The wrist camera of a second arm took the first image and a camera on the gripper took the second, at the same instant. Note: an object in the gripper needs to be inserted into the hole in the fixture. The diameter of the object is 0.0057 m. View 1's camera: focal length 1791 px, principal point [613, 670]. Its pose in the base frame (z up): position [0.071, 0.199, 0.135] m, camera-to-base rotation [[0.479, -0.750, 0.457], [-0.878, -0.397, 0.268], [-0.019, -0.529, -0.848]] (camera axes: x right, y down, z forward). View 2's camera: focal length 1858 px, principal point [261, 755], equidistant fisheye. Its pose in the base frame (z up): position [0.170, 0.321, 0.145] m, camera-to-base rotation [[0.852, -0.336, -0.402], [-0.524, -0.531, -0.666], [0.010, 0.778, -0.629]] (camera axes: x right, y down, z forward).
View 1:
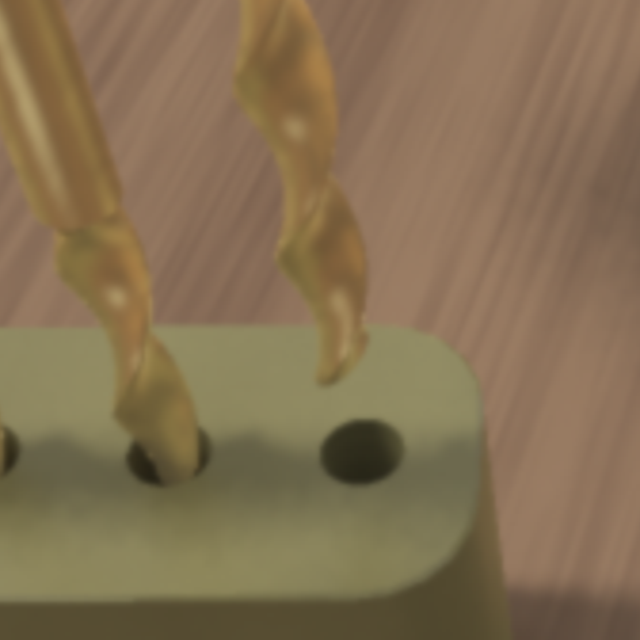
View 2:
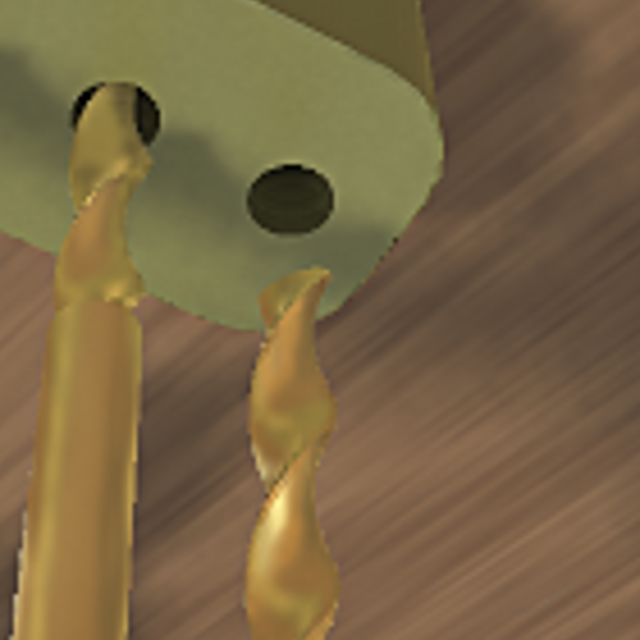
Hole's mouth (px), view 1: [362, 451]
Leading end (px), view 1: [342, 356]
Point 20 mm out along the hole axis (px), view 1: [318, 250]
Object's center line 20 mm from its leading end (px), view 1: [296, 143]
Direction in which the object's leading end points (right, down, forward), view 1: [0.00, 0.45, 0.89]
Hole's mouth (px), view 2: [290, 200]
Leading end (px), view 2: [294, 288]
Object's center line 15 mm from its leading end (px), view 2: [293, 449]
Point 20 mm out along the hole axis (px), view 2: [297, 377]
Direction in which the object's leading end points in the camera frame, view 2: [0.01, -0.83, 0.56]
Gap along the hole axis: 10 mm
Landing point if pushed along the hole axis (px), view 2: [290, 202]
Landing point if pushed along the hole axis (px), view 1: [363, 453]

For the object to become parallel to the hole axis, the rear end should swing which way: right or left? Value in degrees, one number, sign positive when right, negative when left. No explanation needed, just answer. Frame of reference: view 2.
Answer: 2

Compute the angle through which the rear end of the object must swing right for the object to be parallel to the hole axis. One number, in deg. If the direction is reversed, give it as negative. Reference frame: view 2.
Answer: 2

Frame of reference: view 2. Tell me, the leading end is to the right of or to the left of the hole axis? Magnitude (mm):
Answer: 0 mm

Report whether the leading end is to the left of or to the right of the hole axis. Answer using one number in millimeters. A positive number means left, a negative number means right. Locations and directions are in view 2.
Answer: 0

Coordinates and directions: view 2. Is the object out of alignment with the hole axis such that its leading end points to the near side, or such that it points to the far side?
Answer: Near side

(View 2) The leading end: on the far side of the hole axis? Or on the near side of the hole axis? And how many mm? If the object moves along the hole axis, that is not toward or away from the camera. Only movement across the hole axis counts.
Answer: 0 mm

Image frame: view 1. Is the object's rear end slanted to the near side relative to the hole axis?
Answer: Yes

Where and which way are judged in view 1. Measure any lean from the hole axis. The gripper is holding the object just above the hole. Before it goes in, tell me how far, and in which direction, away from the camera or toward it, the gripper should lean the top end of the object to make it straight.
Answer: 5 degrees, away from the camera
